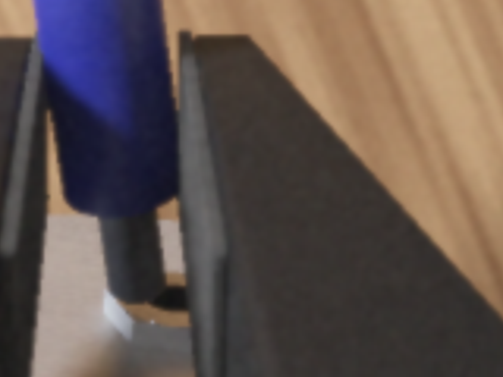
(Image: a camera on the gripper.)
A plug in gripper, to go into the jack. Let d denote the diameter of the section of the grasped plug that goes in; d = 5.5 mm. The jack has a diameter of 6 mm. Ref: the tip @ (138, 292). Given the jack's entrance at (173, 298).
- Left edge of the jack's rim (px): (141, 294)
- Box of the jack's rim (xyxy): [141, 284, 205, 313]
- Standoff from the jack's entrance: 1 mm
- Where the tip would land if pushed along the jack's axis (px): (137, 308)
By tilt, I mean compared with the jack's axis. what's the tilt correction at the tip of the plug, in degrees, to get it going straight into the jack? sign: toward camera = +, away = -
+9°
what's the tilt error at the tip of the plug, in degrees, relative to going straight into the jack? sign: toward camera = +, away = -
-9°
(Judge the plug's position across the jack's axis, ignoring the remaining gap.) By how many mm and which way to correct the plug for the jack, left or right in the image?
3 mm right
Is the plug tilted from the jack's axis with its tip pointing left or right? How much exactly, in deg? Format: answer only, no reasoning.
12° right
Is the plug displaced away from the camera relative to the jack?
No
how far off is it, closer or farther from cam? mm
closer, 3 mm
